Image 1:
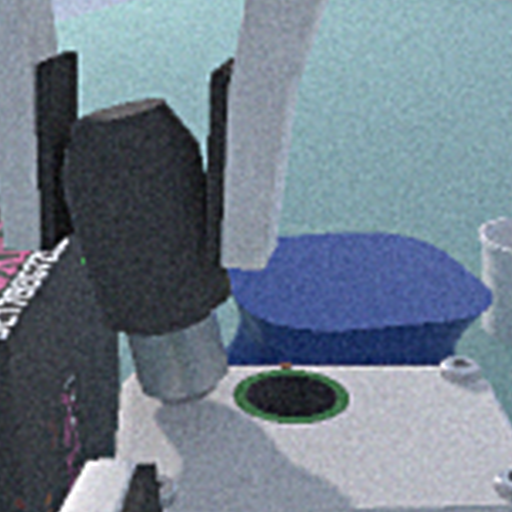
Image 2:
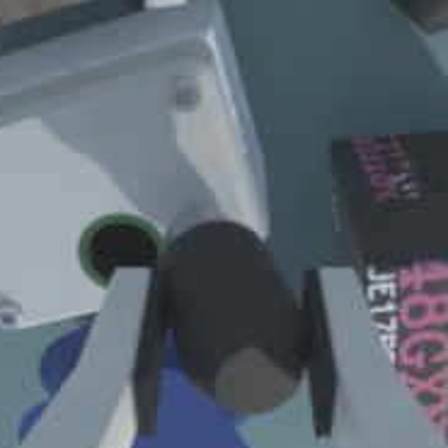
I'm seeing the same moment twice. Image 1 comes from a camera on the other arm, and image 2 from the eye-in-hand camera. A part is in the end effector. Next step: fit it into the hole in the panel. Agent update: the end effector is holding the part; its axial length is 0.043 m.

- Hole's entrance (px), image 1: (291, 395)
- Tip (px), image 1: (188, 389)
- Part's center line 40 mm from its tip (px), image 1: (123, 133)
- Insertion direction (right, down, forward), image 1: [-0.08, 0.85, 0.53]
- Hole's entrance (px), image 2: (122, 254)
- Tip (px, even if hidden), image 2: (197, 233)
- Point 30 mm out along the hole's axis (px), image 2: (99, 350)
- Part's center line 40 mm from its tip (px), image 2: (253, 366)
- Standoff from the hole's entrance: 2 mm
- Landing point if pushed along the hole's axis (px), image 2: (198, 227)
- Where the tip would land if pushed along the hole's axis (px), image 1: (188, 402)
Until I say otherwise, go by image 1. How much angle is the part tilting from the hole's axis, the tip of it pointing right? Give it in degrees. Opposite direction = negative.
14
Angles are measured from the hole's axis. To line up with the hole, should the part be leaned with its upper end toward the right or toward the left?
Its upper end should be leaned toward the right.
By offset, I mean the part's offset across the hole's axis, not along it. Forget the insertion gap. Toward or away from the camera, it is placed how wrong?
Too much toward the camera
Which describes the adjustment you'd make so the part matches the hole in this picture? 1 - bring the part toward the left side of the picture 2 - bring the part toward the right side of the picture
2
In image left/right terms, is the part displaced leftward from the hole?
Yes
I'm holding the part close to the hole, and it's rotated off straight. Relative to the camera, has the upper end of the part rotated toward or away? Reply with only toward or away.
away
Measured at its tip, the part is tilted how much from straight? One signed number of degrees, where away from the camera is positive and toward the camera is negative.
-3°
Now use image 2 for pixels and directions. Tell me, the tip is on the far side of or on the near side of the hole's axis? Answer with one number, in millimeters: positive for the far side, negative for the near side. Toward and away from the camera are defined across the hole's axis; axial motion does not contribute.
-9
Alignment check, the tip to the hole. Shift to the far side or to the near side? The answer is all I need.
Far side
